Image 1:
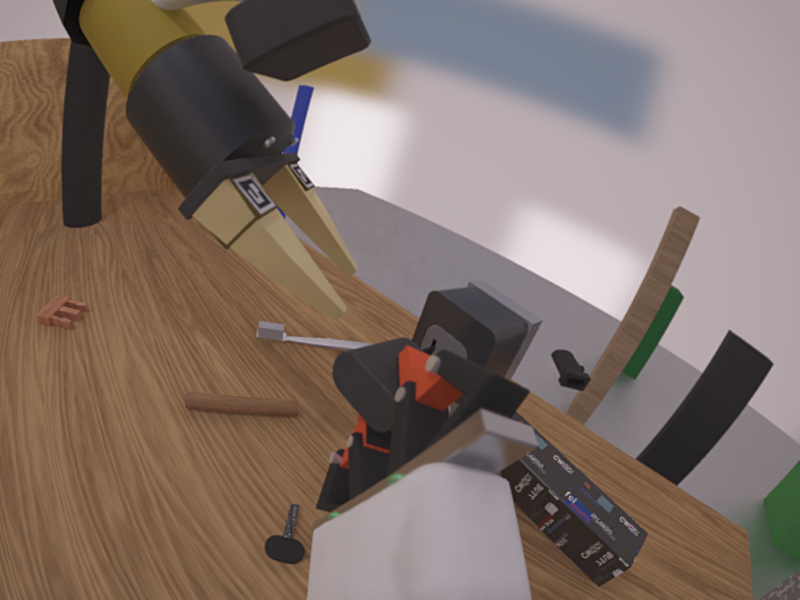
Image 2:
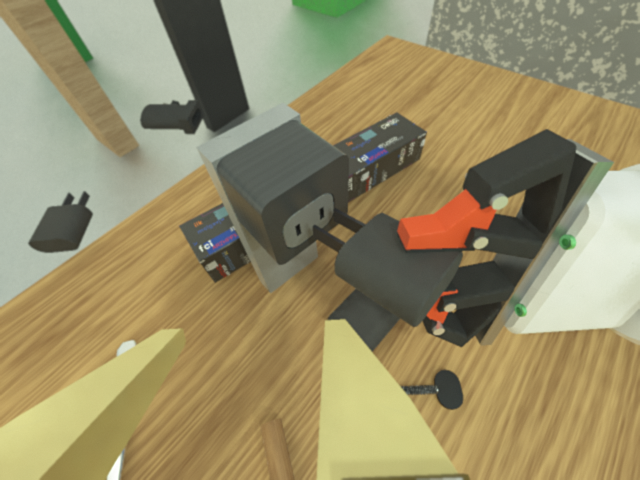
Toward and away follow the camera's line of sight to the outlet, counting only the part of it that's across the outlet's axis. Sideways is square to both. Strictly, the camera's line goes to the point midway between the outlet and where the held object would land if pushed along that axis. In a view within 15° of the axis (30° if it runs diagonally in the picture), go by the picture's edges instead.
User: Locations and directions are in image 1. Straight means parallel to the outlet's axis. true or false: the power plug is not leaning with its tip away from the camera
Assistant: false
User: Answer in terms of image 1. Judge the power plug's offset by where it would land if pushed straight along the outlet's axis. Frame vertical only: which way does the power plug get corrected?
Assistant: Toward the top
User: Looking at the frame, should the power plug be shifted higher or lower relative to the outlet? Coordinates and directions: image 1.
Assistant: Higher
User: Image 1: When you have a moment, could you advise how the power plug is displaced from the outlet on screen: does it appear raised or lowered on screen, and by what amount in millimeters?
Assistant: Lowered, 3 mm
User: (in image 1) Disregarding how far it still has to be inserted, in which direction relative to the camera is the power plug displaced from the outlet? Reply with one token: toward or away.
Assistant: toward
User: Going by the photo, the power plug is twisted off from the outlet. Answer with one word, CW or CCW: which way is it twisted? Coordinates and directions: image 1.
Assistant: CW
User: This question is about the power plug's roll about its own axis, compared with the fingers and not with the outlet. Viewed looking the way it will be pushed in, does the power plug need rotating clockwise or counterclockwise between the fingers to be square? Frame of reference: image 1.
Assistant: clockwise
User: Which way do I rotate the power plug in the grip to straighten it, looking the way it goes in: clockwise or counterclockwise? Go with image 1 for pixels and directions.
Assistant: clockwise
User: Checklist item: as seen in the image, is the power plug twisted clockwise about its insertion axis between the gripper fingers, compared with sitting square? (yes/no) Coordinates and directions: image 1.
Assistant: No
